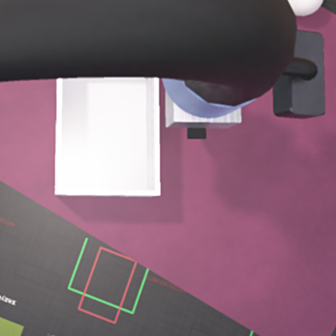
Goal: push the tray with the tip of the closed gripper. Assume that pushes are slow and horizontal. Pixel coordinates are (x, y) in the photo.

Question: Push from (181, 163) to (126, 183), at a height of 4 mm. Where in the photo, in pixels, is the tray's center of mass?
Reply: (104, 124)

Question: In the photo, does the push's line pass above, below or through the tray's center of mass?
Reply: Below it

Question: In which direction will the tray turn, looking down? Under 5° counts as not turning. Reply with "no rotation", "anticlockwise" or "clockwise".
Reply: clockwise
